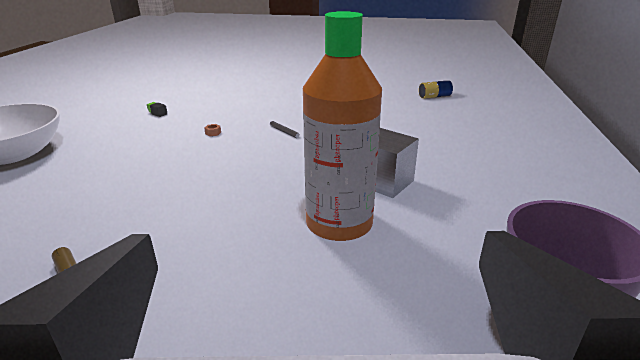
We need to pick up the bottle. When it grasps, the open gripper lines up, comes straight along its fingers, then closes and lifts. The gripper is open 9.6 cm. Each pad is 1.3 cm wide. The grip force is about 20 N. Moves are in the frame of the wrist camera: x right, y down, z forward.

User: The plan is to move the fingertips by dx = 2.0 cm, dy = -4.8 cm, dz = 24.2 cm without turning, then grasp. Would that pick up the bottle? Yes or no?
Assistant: Yes

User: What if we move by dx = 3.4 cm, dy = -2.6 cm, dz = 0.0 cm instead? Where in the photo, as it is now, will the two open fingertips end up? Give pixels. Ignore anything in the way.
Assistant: [270, 161] and [598, 158]
